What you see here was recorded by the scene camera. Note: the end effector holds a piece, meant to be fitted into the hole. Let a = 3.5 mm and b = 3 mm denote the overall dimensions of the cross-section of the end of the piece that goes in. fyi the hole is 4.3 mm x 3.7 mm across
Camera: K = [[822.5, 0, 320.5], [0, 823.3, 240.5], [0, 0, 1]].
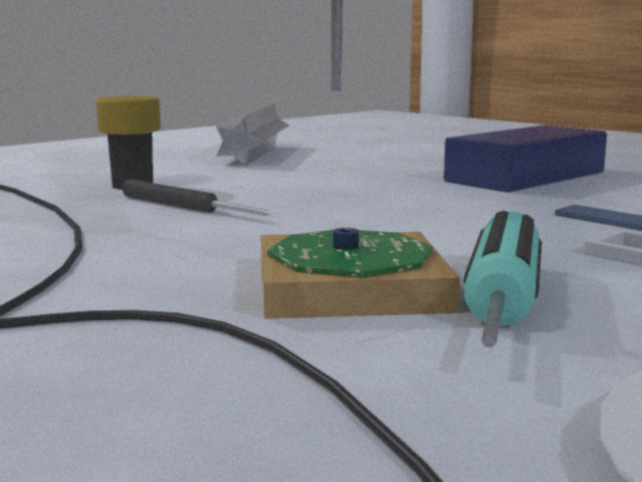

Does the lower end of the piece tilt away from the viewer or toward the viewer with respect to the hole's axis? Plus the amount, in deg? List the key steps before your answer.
If it were straight, the piece would be seen about 86° from end-on
It's seen about 78° from end-on
Its top leans 86 - 78 = 8° toward the viewer, so its lower end points away from the viewer
Answer: 8° away

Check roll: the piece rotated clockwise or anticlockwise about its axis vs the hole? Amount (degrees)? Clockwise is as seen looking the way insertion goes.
Unclear from this view: probably between 27° clockwise and 14° anticlockwise. I'd look again from closer, or from another side.

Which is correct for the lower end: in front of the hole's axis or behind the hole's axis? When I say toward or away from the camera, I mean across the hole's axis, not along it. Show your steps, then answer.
Lower end at [336, 90], hole at [345, 230]
Gap along the axis ≈ 41.9 mm
Pushed straight in, it lands at [335, 223]
Its miss has a component of 7.0 px away from the viewer
Scale that way ≈ 0.73 px/mm
Offset = 7.0 / 0.73 = 9.6 mm
Answer: Behind

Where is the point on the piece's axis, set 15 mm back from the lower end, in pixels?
[336, 41]

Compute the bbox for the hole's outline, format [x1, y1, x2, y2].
[339, 229, 352, 232]

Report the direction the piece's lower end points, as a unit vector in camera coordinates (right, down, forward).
[0.00, 0.93, 0.38]

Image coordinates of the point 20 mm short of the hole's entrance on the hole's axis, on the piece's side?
[346, 166]
